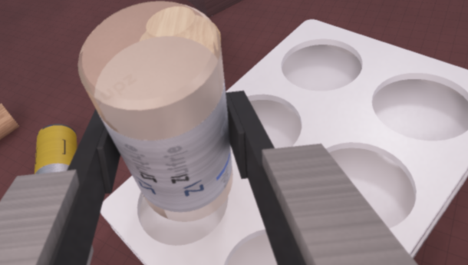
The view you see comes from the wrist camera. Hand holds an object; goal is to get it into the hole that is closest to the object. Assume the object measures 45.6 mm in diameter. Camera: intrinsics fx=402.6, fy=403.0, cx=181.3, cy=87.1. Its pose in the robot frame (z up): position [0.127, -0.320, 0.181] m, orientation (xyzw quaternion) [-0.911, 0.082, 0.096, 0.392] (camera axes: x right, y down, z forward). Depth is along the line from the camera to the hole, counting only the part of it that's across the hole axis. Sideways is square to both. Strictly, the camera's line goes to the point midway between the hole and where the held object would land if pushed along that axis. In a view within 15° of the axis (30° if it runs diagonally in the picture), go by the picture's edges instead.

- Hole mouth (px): (181, 199)
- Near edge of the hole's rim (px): (199, 240)
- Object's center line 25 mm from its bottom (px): (179, 153)
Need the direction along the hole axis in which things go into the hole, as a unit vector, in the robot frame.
[0.00, 0.00, -1.00]
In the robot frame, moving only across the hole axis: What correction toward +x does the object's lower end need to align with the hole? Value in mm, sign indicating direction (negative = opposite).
-6.6
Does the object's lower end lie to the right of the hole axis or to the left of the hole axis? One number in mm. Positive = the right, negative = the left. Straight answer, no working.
6.9
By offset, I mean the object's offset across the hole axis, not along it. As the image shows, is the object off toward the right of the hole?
Yes
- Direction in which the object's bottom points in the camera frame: [0.14, 0.61, 0.78]
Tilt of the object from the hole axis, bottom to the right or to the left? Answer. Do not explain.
Left
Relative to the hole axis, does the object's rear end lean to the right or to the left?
Right
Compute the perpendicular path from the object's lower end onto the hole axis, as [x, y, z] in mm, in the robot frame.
[-6.6, -1.9, 0.0]
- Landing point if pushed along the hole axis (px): (193, 193)
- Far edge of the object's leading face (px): (172, 144)
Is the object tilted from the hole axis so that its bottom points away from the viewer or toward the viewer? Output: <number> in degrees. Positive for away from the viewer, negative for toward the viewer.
10
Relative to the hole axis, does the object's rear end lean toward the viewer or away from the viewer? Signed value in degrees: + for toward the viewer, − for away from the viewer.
10
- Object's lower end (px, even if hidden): (186, 177)
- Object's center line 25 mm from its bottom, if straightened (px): (174, 147)
